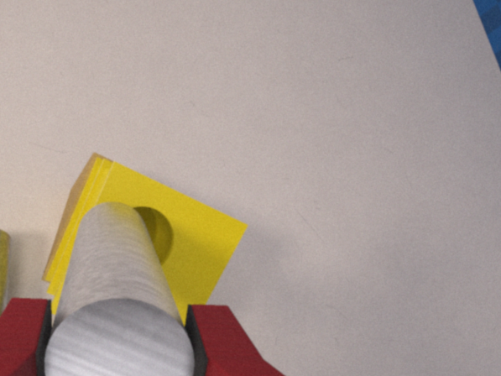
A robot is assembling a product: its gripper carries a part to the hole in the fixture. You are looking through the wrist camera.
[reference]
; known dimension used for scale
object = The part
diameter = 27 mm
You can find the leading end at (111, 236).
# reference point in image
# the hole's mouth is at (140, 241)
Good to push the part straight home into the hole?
Not yet. Swing the part's back end 9 degrees to the right and 2 degrees toward the top of the picture, pivoting on its leading end. Shift the part 14 mm to the right and 5 mm toward the bottom of the picture. Then push it straight in.

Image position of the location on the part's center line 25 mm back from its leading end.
(112, 253)

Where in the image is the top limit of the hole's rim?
(141, 206)

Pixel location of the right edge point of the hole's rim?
(173, 240)

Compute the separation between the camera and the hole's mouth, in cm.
19.3 cm

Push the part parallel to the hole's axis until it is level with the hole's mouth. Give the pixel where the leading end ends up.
(107, 231)

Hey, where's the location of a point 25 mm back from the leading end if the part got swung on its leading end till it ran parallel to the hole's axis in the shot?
(124, 251)
